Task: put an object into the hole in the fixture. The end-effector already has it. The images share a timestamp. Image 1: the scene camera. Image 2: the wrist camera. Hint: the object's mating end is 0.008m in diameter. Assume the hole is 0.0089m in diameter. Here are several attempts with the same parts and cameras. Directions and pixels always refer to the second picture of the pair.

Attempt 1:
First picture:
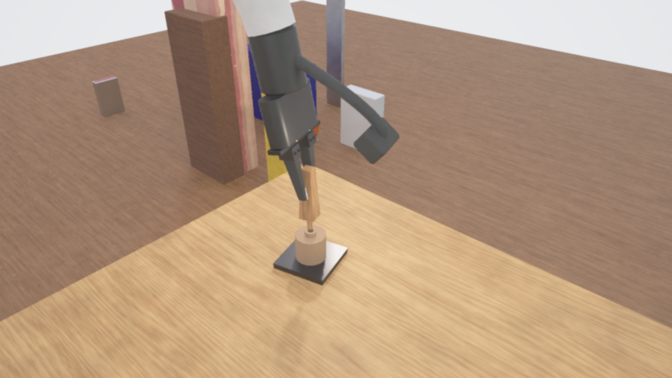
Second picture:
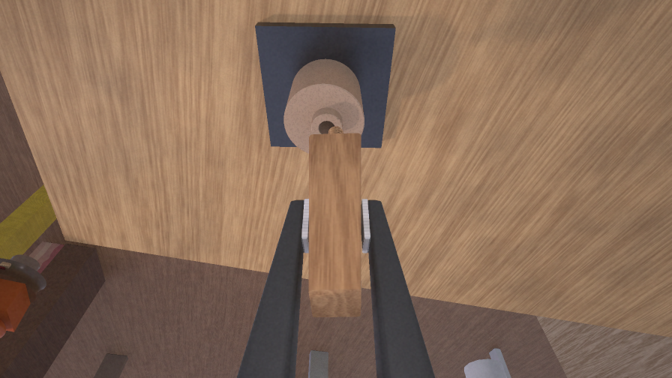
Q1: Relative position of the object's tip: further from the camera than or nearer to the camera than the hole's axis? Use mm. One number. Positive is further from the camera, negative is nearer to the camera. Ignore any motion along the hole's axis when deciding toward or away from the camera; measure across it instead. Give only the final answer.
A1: -2

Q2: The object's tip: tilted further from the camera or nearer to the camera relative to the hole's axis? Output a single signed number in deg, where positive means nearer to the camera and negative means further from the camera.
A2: 0

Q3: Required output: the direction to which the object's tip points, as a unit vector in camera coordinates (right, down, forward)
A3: [0.00, -0.64, 0.77]

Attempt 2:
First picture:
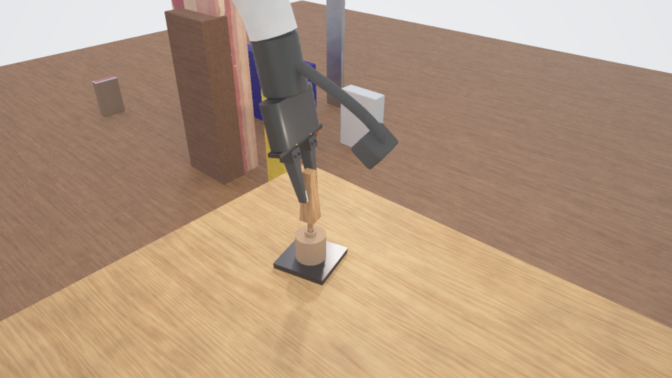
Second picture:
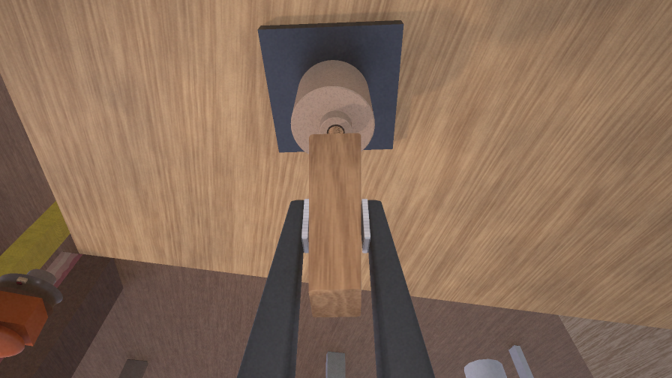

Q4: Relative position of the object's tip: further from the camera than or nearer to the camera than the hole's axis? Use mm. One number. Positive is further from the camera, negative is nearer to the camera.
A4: 0

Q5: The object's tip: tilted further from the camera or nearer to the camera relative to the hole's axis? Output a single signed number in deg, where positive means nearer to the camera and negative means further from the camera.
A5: 0

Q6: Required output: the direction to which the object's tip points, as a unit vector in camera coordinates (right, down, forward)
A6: [0.00, -0.64, 0.77]

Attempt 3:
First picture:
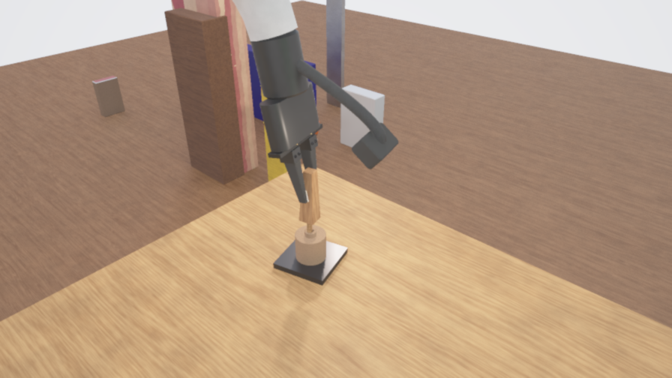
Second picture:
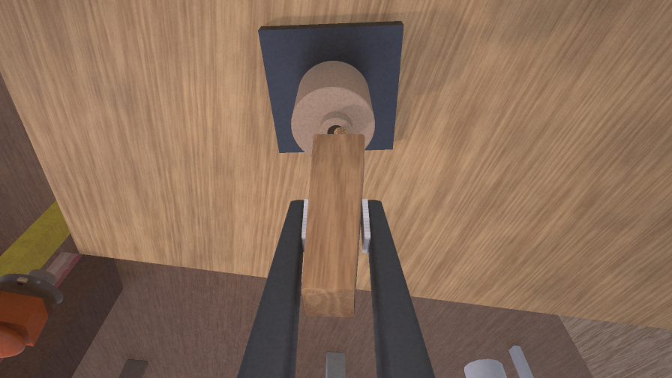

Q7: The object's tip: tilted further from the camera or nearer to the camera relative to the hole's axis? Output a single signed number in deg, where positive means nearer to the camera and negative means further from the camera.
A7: 0

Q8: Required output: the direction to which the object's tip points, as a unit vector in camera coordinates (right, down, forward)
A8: [0.05, -0.63, 0.78]

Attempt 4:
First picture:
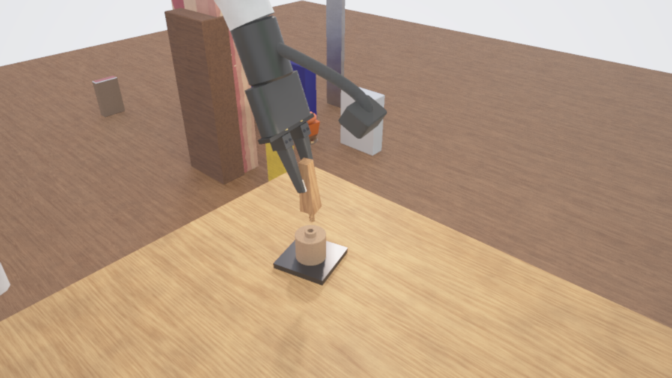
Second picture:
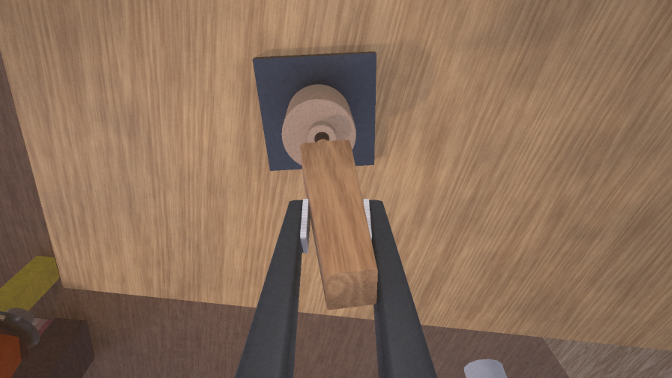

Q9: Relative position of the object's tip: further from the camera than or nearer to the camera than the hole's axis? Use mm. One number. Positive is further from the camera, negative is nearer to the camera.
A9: -3

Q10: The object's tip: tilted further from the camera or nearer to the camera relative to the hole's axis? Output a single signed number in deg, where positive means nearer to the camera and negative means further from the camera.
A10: 2

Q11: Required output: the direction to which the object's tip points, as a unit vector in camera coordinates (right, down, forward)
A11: [-0.12, -0.52, 0.84]
